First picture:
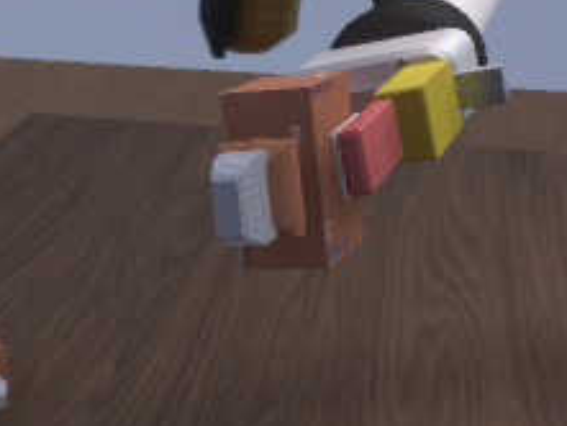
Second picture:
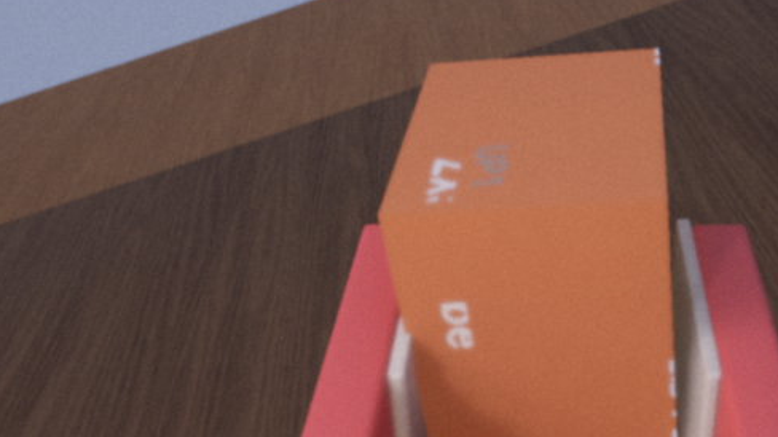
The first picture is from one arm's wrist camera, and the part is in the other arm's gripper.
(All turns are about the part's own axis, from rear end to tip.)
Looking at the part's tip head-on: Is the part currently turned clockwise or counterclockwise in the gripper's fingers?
clockwise
